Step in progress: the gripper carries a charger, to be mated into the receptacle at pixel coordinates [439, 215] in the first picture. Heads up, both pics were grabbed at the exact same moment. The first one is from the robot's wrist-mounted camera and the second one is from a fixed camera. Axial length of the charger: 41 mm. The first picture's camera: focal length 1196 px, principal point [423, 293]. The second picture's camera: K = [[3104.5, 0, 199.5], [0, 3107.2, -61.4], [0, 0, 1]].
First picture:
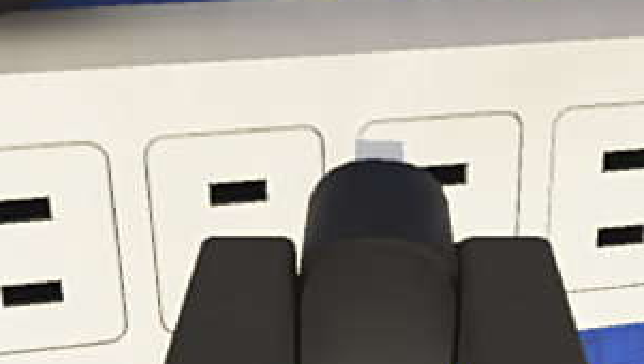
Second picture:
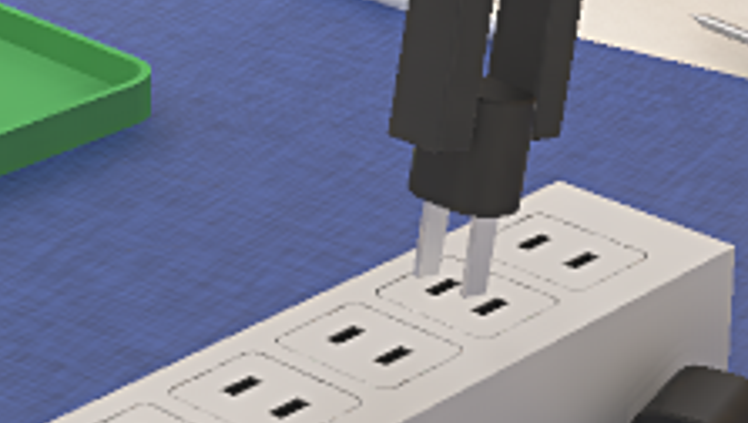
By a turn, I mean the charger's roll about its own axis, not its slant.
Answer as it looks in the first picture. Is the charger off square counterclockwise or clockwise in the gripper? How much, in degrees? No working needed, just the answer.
clockwise, 2°
